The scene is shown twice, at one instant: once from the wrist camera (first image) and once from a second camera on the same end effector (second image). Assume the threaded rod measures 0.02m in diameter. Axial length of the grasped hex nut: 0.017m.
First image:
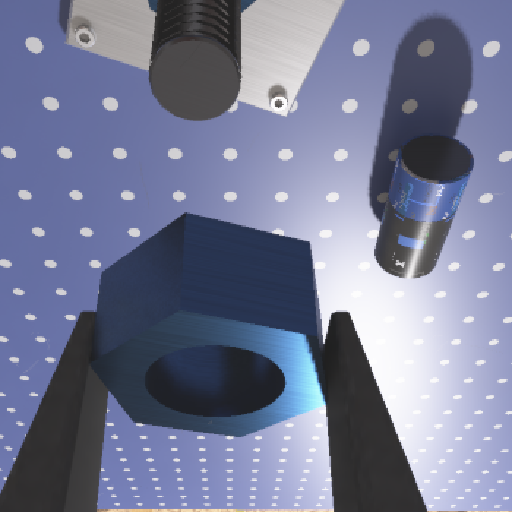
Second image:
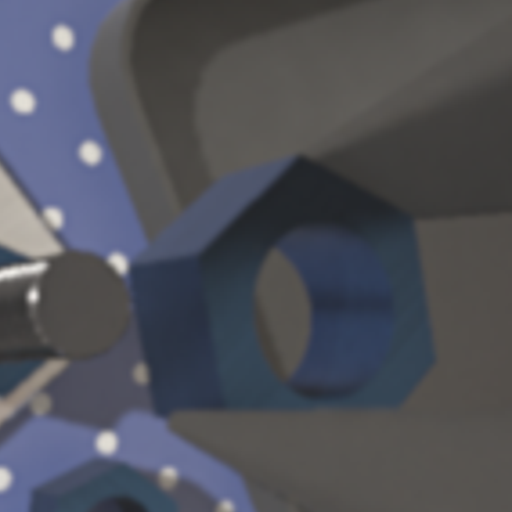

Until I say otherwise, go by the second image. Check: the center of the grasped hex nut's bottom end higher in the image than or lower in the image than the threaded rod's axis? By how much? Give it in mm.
Lower, 5 mm
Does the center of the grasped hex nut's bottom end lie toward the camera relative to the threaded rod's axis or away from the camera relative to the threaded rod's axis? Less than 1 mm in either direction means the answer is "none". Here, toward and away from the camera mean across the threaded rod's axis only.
Toward
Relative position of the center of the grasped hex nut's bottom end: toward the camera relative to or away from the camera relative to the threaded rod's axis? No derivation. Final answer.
Toward
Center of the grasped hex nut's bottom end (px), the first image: [216, 294]
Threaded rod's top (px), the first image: [195, 83]
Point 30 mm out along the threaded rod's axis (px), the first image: [189, 183]
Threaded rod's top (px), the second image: [84, 304]
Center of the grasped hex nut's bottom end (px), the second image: [246, 318]
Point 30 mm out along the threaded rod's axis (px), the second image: [165, 293]
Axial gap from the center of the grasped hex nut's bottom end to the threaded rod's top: 56 mm
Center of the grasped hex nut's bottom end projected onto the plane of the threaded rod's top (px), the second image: [71, 332]
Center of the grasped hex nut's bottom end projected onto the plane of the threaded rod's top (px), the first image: [221, 81]
